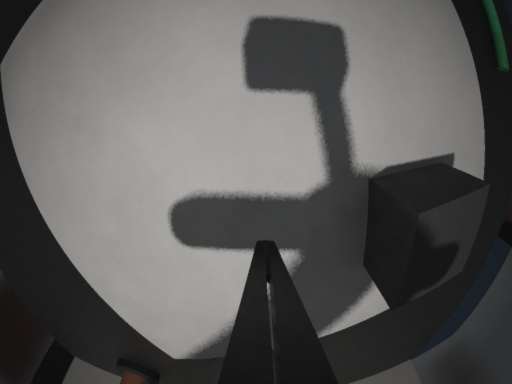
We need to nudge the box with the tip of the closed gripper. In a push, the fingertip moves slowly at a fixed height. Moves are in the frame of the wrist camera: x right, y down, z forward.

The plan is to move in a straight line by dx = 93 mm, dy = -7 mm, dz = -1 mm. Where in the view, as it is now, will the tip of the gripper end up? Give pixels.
[398, 225]

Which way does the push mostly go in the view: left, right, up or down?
right

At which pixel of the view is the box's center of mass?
[425, 231]

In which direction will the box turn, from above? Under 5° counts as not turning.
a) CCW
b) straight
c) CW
b

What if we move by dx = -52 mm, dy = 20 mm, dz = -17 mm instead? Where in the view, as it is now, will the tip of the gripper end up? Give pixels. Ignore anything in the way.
[171, 282]

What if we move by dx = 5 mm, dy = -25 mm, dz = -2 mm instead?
[273, 201]

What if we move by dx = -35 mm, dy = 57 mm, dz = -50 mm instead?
[193, 375]
